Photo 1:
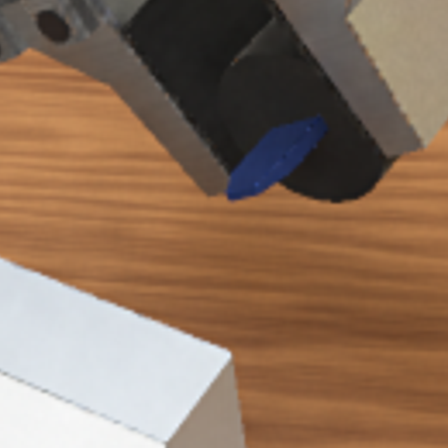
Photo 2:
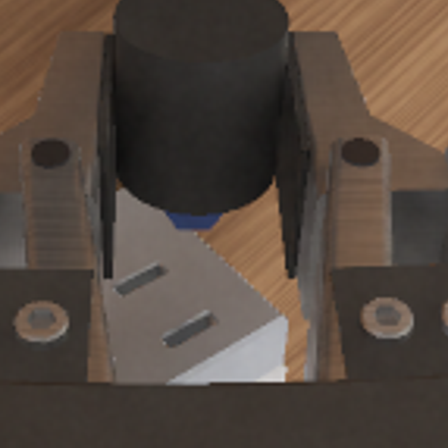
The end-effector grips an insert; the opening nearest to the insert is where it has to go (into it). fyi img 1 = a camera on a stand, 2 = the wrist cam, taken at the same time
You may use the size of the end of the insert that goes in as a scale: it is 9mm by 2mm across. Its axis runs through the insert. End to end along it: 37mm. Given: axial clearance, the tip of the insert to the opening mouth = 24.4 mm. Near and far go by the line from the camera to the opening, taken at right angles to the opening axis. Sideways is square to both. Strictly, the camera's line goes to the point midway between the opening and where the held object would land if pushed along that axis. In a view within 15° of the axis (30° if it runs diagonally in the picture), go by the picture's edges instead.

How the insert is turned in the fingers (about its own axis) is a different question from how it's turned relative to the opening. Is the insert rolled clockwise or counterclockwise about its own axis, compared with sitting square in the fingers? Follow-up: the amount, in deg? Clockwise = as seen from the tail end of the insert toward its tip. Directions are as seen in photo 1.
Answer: clockwise, 1°
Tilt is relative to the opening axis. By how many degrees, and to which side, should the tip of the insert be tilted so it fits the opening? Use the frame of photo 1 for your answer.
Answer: 3° to the right
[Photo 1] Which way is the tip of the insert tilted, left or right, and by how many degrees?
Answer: Left, 3 degrees
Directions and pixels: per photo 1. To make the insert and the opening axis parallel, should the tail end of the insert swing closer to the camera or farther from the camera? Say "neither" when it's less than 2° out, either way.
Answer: neither
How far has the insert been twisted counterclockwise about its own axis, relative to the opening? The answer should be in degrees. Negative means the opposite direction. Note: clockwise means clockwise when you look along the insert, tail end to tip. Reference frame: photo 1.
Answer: -37
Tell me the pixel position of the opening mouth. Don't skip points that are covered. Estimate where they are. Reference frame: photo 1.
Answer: (122, 345)
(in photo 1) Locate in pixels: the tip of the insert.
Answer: (241, 194)
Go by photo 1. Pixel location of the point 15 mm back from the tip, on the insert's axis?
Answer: (313, 113)
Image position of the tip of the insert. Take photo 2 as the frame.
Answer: (193, 227)
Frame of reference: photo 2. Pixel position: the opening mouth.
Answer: (189, 329)
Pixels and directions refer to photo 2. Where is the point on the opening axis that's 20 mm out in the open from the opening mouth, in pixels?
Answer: (192, 247)
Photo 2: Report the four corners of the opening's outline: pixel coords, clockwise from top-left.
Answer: (161, 337), (207, 311), (216, 320), (170, 347)
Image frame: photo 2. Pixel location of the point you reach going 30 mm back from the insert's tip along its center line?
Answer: (199, 62)
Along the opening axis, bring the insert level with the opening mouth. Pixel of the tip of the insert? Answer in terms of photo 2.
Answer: (189, 329)
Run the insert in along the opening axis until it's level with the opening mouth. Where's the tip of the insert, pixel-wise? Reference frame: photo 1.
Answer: (122, 345)
